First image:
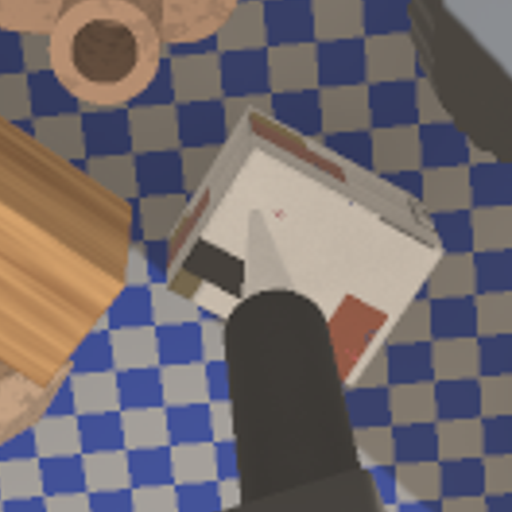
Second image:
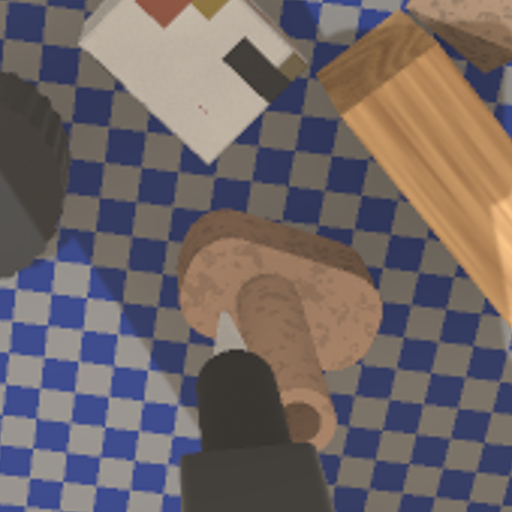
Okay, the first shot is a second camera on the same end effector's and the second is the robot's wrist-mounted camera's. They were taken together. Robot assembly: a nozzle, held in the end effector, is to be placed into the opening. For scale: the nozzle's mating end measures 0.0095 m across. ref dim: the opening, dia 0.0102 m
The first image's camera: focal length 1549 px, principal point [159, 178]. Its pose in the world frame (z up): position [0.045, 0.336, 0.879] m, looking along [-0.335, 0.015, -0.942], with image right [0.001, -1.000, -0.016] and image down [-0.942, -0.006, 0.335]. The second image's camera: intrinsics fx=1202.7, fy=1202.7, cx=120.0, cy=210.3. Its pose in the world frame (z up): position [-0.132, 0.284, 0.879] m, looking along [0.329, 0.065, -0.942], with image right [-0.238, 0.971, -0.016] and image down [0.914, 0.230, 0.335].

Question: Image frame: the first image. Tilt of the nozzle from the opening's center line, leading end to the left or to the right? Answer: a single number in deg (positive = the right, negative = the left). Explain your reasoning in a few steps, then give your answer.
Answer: Leading end at [255, 214]
50 mm back along its center line: [285, 392]
If it were straight, that would be at [272, 361]
The difference has a component of 13.9 px to the right
At about 8.22 px/mm, that's 13.9 / 8.22 = 1.7 mm
Its rear end leans asin(1.7 / 50) = 2° that way, so its leading end points to the left
Answer: -2
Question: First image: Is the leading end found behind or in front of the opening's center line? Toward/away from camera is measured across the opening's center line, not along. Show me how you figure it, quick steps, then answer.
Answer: The first image: leading end at [255, 214], opening at [104, 51]
The second image: leading end at [224, 316], opening at [297, 423]
Let g be the gap along the axis, d the offset away from the first image's camera, and s the offset to the right in the first image
s ≈ 23.1 mm
In the first image it looks 19.8 mm out along the axis: 0.26 g + 0.95 d - 0.18 s = 19.8
In the second image it looks -23.6 mm out along the axis: 0.51 g - 0.76 d - 0.42 s = -23.6
Solving: g = 7.3 mm, d = 23.2 mm
Answer: behind
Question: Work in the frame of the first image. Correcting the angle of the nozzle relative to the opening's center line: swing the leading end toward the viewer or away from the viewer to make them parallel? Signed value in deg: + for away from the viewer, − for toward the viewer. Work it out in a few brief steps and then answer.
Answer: Leading end at [255, 214]
50 mm back along its center line: [285, 392]
If it were straight, that would be at [272, 361]
The difference has a component of 31.2 px away from the viewer
At about 7.39 px/mm, that's 31.2 / 7.39 = 4.2 mm
Its rear end leans asin(4.2 / 50) = 5° that way, so its leading end points toward the viewer
Answer: 5
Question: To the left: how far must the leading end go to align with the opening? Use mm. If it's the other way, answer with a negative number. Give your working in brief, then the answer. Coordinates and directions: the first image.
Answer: Leading end at [255, 214], opening at [104, 51]
Gap along the axis ≈ 7.2 mm
Pushed straight in, it lands at [253, 197]
Its miss has a component of 150.5 px to the right
Scale that way ≈ 6.51 px/mm
Offset = 150.5 / 6.51 = 23.1 mm
Answer: 23.1
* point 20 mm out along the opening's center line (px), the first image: [97, 88]
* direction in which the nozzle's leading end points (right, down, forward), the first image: [-0.02, -0.41, 0.91]
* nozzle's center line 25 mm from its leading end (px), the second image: [232, 362]
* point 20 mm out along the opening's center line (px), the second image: [309, 474]
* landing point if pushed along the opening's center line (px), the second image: [222, 301]
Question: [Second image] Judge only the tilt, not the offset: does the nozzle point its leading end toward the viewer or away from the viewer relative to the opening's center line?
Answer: away
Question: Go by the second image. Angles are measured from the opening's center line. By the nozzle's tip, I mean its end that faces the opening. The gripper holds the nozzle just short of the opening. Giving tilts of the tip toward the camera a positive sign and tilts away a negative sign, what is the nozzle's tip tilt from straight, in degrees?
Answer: -5°
